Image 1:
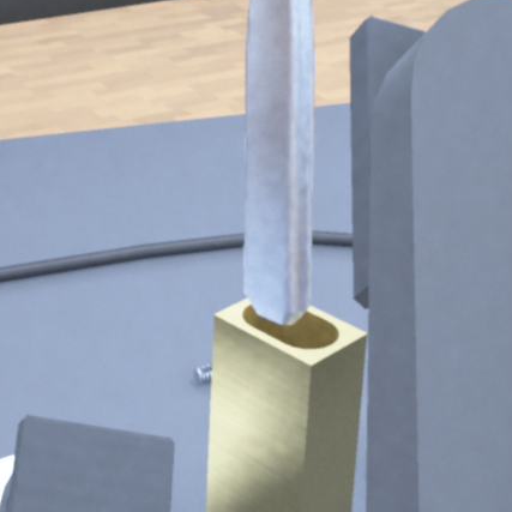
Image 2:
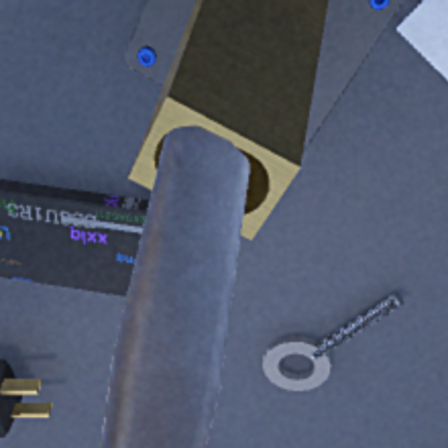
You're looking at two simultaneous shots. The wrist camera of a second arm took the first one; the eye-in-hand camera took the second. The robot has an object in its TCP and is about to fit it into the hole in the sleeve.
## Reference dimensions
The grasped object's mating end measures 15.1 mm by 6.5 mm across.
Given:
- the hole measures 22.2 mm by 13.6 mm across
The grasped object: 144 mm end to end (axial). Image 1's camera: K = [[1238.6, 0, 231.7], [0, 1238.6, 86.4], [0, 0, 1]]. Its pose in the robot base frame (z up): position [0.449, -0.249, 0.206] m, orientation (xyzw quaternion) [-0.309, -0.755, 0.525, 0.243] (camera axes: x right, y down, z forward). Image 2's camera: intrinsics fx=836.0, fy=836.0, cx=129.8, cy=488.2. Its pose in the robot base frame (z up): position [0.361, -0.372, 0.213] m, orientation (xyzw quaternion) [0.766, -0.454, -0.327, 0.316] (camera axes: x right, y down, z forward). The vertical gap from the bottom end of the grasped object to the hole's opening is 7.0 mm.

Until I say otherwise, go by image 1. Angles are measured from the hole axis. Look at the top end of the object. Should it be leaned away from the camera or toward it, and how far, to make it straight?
Toward the camera, 3 degrees

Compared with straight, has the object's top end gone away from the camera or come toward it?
Away

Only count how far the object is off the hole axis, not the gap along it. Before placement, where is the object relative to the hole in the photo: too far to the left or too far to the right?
It's too far to the left.

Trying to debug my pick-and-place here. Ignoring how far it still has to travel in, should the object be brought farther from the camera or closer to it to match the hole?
Farther

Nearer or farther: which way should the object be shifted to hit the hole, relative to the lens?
Farther

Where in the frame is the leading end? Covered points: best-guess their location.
[276, 316]

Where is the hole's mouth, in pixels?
[290, 323]

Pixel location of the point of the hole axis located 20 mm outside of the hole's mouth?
[295, 236]

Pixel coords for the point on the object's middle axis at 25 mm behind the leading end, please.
[278, 198]

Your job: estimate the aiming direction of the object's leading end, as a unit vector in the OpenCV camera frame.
[0.00, 0.96, 0.28]

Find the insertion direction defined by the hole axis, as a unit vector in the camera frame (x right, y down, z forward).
[-0.04, 0.94, 0.33]

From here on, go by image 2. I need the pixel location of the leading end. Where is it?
[209, 142]

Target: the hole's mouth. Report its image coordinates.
[211, 173]

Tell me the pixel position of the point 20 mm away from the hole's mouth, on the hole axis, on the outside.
[193, 239]

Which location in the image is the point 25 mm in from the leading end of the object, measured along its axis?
[191, 237]

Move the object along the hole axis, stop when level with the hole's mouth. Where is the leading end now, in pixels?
[215, 120]

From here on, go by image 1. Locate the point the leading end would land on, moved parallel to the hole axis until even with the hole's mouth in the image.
[274, 347]

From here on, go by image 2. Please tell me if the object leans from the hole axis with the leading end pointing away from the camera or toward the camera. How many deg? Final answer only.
1 degree toward

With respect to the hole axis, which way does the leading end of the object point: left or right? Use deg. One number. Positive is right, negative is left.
-3

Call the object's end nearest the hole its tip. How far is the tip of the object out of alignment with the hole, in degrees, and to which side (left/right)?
3 degrees, left
